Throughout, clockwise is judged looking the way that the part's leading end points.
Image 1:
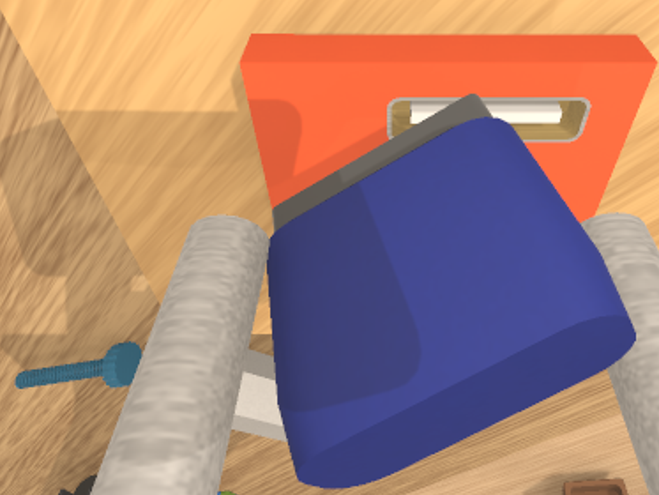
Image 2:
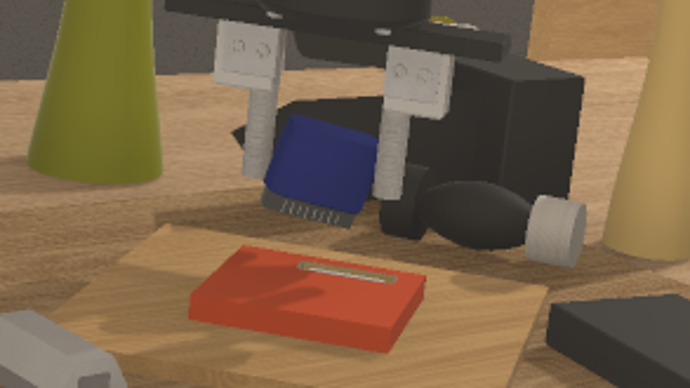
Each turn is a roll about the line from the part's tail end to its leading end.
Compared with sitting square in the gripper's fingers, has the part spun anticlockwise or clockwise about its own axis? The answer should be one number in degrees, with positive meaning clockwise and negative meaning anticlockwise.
-28

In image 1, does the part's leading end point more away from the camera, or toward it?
away

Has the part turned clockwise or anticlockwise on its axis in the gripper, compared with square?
anticlockwise
